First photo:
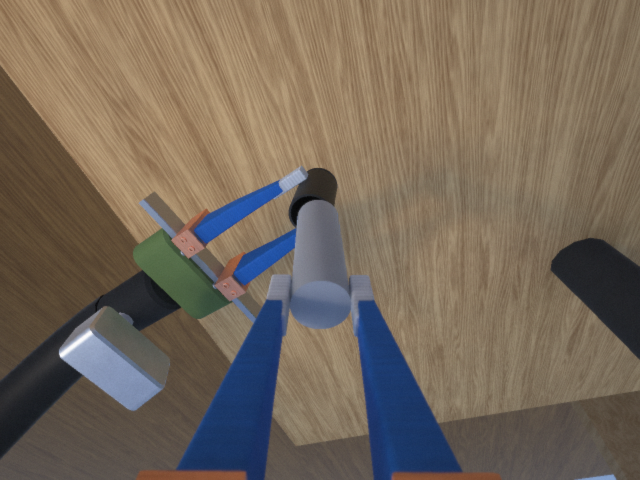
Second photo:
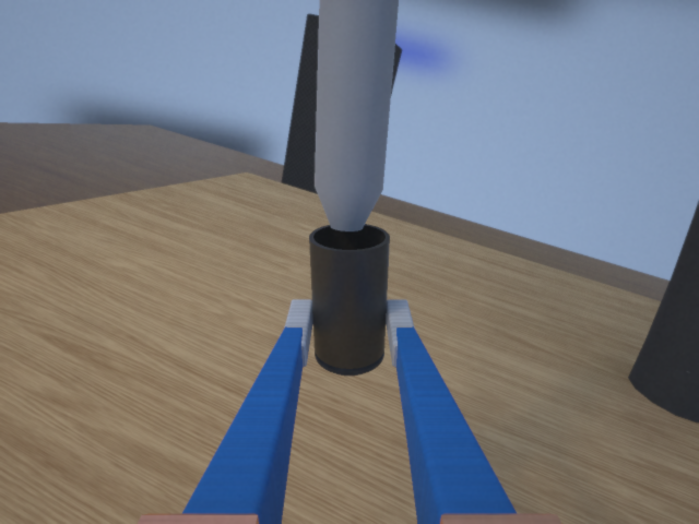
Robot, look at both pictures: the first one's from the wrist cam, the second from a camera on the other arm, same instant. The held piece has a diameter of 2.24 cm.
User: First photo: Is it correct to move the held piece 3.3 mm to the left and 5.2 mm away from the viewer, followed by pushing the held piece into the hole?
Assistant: No. Swing the held piece's back end 6° to the left and 3° away from the viewer, pivoting on its tip. Then make that move, and push it straight in.
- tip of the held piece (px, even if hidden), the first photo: (317, 208)
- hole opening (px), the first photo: (310, 214)
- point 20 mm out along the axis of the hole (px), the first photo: (305, 230)
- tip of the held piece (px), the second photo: (346, 227)
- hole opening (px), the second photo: (349, 235)
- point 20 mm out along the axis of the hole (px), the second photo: (349, 173)
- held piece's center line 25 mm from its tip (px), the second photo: (350, 150)
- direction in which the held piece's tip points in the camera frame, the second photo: [-0.06, 0.95, 0.32]
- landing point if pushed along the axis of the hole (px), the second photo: (346, 229)
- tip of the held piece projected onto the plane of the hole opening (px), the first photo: (317, 208)
